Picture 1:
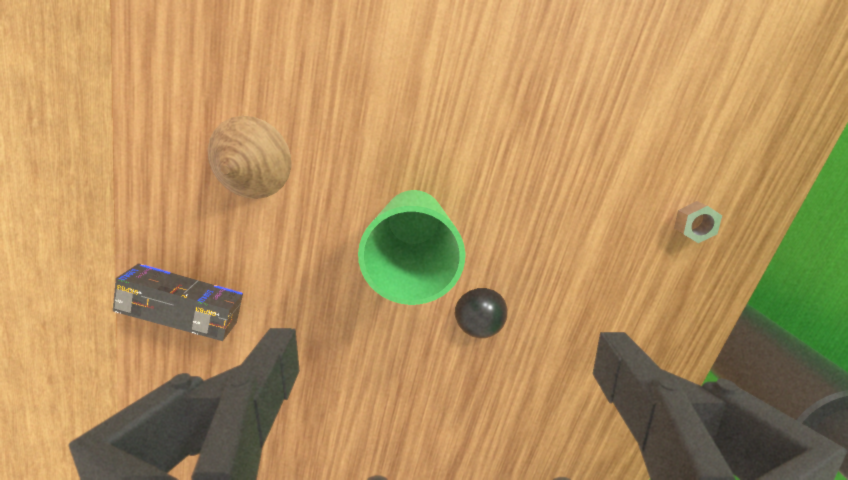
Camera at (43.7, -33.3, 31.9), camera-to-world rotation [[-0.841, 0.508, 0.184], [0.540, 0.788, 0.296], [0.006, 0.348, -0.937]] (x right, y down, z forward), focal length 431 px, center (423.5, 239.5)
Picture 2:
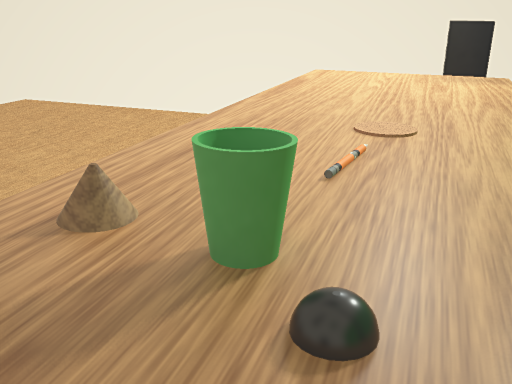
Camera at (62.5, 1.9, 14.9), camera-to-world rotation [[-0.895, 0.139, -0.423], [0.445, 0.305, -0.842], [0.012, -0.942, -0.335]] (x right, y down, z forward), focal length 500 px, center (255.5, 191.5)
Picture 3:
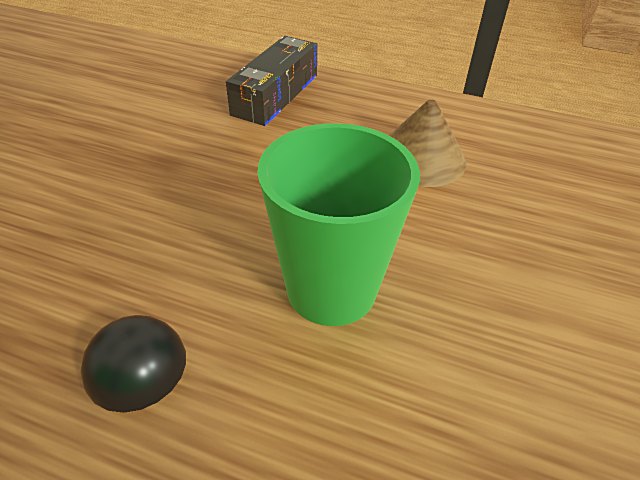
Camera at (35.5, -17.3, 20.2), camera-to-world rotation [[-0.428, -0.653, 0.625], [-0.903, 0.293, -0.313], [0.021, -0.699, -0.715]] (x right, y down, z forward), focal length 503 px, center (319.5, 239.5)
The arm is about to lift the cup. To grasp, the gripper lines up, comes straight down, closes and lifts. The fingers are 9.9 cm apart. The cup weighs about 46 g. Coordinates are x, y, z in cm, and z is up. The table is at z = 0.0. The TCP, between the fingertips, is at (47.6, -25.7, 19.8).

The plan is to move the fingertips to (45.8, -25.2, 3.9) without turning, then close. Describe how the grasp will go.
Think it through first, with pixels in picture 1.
Open fingertips: (387, 204) and (534, 206)
Their height above the table: 3.9 cm
Way in: a finger hits the cup at (381, 214).
Answer: A finger hits the cup on the way in.

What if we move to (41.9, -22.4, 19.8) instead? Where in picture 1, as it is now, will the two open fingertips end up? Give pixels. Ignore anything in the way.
(498, 342) and (795, 346)
